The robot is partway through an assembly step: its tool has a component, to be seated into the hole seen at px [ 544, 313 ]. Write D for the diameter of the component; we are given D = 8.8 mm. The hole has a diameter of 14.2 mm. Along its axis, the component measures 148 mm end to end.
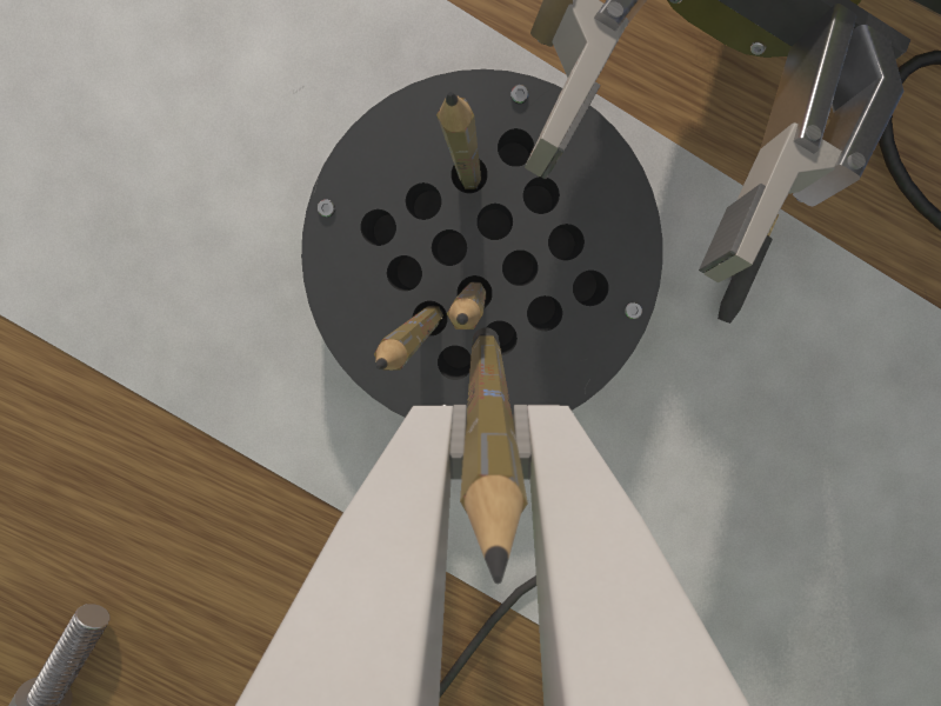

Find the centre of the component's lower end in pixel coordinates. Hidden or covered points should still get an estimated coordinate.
(485, 340)
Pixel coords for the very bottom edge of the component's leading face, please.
(485, 350)
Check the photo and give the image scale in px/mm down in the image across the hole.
2.5
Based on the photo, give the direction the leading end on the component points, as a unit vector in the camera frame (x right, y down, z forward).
[0.02, -0.18, 0.98]
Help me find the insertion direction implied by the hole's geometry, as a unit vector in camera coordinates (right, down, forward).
[0.03, -0.14, 0.99]
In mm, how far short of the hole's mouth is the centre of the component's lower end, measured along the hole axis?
Hard to tell from nearly end-on: probably 39 to 65 mm. A look from the side would help.
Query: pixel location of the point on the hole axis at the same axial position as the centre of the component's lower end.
(556, 324)
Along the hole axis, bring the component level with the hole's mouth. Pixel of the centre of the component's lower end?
(486, 326)
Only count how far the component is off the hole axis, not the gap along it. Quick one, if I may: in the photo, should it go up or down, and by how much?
Up, 5.3 mm
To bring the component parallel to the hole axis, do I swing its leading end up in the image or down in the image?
down
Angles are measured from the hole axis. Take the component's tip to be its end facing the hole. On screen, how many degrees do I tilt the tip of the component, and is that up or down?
2°, down
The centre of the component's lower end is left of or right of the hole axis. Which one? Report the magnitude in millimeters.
23.3 mm left
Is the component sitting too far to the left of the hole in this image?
Yes
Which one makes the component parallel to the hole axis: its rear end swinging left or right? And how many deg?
1° left
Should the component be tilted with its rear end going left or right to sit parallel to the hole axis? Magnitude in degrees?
1° left
